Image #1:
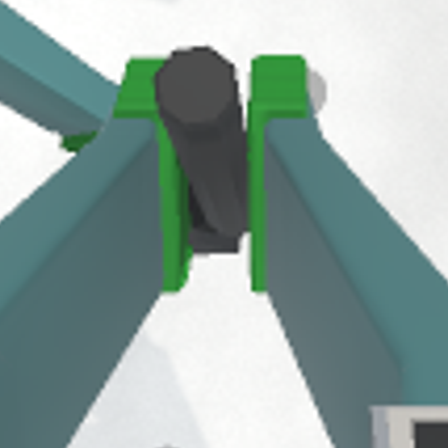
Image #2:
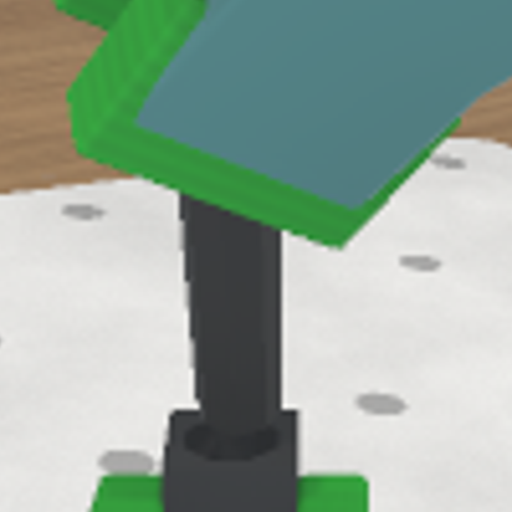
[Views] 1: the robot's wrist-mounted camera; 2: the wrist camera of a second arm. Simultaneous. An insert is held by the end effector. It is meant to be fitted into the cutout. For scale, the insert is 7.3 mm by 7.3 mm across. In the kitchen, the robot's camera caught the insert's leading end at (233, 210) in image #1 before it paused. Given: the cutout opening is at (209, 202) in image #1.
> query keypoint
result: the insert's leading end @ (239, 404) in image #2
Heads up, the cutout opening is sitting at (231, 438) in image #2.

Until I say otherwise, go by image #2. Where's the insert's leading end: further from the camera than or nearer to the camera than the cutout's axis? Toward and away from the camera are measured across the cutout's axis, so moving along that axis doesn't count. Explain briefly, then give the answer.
Image #2: tip at (239, 404), cutout at (231, 438)
Image #1: tip at (233, 210), cutout at (209, 202)
Let g be the gap along the axis, d the offset away from image #2's camera, and s the offset to the right in image #2
s ≈ 0.8 mm
In image #2 it looks 3.0 mm out along the axis: 0.89 g + 0.45 d = 3.0
In image #1 it looks 3.1 mm out along the axis: 0.41 g + 0.87 d - 0.28 s = 3.1
Solving: g = 1.9 mm, d = 2.9 mm
Final answer: Further
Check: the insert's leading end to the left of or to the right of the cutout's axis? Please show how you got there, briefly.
Tip at (239, 404), cutout at (231, 438)
Gap along the axis ≈ 2.0 mm
Pushed straight in, it lands at (240, 424)
Its miss has a component of 8.8 px to the right
Scale that way ≈ 11.11 px/mm
Offset = 8.8 / 11.11 = 0.8 mm
Final answer: Right
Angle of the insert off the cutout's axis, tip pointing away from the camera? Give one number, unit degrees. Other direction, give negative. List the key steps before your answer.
If it were straight, the insert would be seen about 64° from end-on
It's seen about 37° from end-on
Its tail end leans 64 - 37 = 27° nearer to the camera, so its tip points further from the camera
Final answer: 27
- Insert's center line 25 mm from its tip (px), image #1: (224, 181)
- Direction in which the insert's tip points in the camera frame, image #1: [0.02, 0.18, 0.98]
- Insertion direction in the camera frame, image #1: [-0.45, 0.09, 0.89]
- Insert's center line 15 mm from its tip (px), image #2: (234, 296)
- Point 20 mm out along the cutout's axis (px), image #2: (224, 222)
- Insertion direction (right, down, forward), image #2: [0.00, 0.84, 0.54]
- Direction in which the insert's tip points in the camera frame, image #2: [-0.02, 0.49, 0.87]
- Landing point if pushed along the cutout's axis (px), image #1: (227, 211)
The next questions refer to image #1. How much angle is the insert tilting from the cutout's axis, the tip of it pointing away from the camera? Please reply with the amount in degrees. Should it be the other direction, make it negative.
27
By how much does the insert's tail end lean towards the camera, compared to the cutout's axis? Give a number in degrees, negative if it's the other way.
27
